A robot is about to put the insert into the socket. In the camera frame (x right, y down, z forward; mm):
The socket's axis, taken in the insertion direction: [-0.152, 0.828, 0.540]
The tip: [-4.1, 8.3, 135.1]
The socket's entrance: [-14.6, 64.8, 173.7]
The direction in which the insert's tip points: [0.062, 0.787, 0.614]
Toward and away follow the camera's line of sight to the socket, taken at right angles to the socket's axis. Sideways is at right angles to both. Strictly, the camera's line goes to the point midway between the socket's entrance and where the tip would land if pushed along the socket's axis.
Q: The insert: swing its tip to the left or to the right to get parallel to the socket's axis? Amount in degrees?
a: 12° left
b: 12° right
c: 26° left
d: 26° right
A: a
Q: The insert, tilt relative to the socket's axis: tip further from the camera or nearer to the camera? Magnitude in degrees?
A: further, 6°
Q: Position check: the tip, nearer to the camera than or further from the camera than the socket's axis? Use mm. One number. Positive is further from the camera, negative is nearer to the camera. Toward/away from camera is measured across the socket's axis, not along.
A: -1.4
